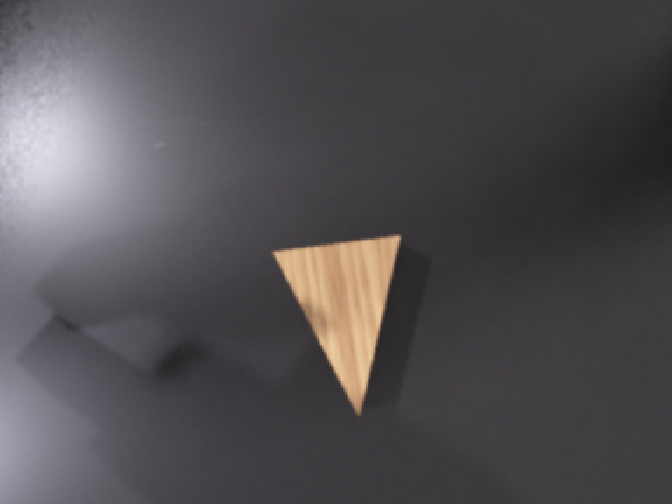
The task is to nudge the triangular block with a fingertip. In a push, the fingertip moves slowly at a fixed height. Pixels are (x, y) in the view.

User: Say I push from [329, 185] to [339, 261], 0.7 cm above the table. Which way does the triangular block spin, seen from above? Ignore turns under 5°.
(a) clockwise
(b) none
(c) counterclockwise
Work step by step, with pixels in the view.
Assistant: In the view, it goes mostly down.
The center of mass is at [345, 302].
The push's line passes through the center of mass.
Pushing down, through the center of mass, slides it with almost no turn.
Answer: b
